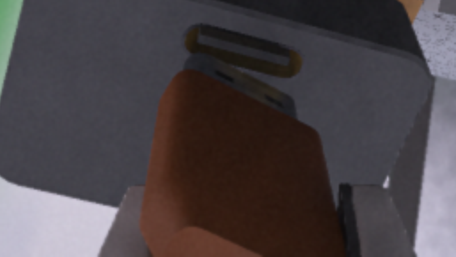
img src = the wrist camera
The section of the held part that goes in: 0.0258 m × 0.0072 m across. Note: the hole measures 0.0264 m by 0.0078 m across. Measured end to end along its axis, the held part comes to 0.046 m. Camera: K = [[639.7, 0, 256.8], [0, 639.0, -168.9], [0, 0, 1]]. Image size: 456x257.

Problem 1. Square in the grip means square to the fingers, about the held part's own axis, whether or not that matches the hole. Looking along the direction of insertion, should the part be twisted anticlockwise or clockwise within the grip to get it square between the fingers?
anticlockwise
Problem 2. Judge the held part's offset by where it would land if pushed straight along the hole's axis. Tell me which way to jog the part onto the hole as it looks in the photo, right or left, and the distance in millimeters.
Right, 0.8 millimeters
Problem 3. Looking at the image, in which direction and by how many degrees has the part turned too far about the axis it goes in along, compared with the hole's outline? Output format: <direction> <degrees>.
clockwise 13
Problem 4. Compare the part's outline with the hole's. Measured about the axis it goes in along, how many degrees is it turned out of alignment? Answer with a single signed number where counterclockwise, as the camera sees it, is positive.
-13 degrees
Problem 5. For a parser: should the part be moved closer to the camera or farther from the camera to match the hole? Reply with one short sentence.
It should be moved closer to the camera.
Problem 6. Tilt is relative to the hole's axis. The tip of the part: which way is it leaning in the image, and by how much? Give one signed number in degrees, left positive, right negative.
2°
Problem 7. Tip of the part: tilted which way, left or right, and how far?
2° to the left
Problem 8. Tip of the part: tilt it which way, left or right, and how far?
2° to the right
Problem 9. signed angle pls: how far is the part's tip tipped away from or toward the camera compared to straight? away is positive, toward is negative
+7°
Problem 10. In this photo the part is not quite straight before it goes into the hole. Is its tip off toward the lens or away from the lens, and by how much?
Away from the lens, 7°
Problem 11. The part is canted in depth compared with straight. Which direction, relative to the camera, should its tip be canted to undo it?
Toward the camera
